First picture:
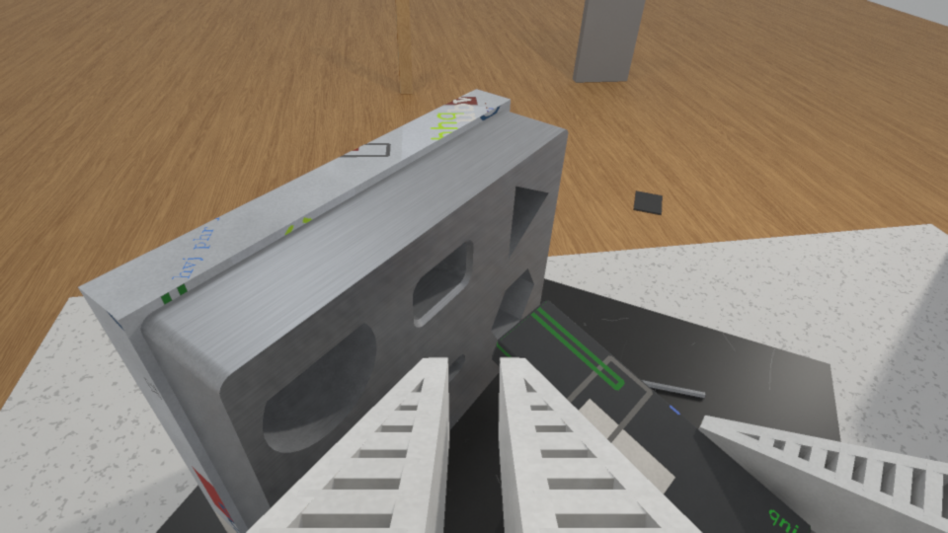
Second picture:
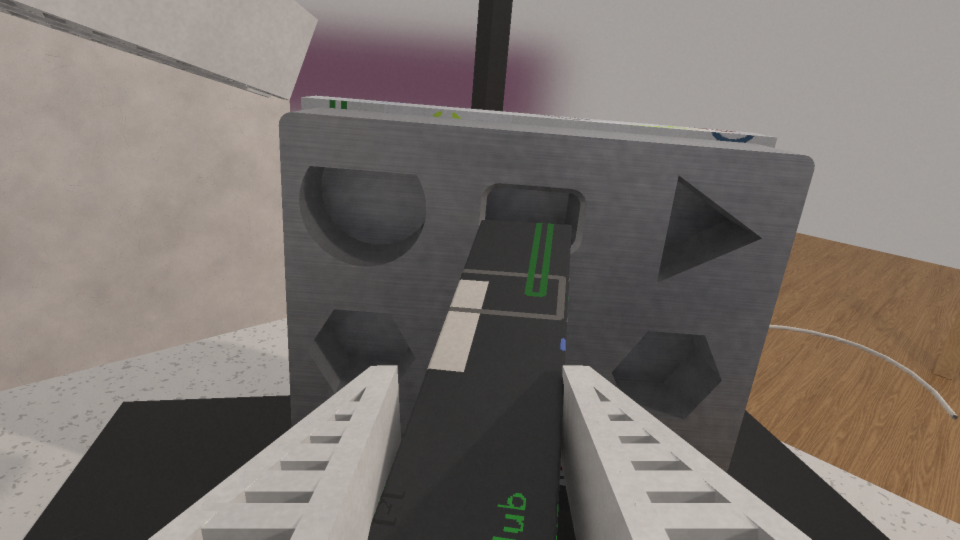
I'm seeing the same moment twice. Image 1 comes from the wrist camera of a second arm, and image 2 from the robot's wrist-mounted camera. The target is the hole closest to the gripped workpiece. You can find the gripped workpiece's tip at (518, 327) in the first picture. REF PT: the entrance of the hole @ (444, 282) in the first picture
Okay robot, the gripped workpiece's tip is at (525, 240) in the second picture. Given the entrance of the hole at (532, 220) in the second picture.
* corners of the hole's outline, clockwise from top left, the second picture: (487, 187), (583, 195), (574, 251), (483, 243)
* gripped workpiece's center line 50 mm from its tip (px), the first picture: (653, 450)
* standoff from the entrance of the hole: 31.9 mm
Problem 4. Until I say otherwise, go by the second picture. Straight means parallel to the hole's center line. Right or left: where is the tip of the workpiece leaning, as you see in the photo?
right
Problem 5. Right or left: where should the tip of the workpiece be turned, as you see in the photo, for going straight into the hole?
left
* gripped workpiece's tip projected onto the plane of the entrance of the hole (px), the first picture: (436, 285)
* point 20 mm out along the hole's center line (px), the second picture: (538, 237)
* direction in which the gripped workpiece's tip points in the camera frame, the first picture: [-0.70, -0.62, 0.35]
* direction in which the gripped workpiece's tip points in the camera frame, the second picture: [0.16, -0.52, 0.84]
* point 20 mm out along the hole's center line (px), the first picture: (494, 307)
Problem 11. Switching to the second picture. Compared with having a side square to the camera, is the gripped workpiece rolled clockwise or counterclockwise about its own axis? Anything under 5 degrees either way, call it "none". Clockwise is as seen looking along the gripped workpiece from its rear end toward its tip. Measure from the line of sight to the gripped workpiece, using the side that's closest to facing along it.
counterclockwise
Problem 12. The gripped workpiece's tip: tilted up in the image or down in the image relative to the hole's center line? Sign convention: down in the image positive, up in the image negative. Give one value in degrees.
-12
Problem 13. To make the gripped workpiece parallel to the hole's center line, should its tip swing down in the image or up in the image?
down
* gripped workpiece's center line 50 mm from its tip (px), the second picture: (499, 371)
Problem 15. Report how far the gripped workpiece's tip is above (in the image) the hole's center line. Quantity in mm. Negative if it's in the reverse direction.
2.7
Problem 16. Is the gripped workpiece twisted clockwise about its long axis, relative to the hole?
no
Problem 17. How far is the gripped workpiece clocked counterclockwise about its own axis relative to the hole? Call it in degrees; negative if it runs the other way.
5
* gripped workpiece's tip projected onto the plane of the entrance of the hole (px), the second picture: (517, 211)
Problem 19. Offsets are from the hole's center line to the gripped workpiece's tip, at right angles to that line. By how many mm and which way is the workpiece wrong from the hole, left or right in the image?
4.6 mm left
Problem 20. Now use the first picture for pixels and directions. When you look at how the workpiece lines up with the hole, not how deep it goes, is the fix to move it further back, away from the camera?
Yes
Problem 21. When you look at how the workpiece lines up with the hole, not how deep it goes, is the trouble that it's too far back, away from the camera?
No
